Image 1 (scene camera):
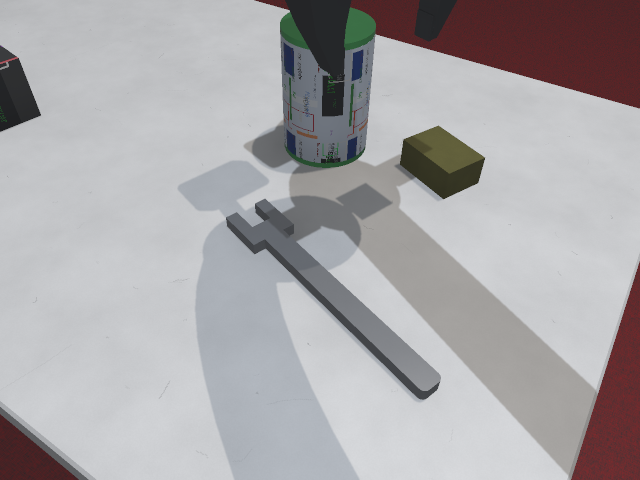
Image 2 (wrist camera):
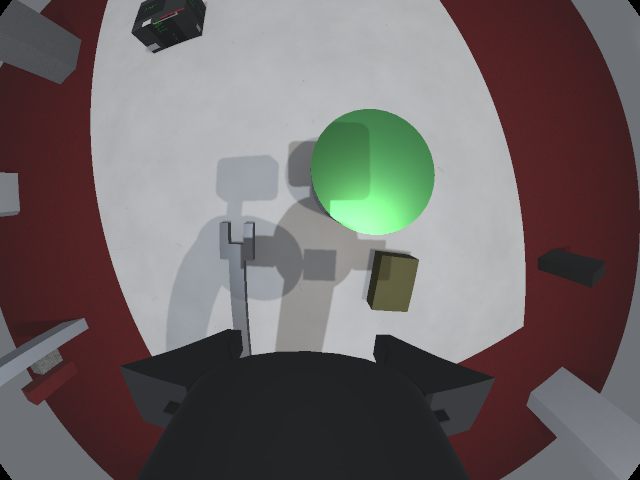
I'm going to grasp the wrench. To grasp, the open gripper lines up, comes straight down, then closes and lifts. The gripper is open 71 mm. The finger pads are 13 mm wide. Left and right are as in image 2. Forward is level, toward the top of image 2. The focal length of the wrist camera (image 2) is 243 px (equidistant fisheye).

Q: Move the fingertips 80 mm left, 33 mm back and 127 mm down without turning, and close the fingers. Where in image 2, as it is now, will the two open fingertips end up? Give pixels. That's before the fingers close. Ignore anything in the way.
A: (208, 302) and (269, 308)

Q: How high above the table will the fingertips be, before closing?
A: 5 mm

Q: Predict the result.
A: It's held firmly, and lifts cleanly.

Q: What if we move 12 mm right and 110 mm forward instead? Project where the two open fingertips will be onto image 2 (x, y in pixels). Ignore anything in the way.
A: (257, 123) and (403, 132)

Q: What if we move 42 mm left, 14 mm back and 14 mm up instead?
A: (171, 364) and (296, 383)

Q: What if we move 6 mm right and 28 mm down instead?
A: (263, 318) and (373, 321)

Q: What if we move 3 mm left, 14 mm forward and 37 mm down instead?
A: (250, 293) and (357, 297)

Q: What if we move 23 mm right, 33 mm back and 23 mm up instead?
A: (284, 416) and (417, 409)

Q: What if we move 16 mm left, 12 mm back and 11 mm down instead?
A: (225, 345) and (342, 352)

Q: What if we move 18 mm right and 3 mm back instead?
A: (275, 346) and (404, 346)

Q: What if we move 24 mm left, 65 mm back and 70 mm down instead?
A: (245, 359) and (323, 364)
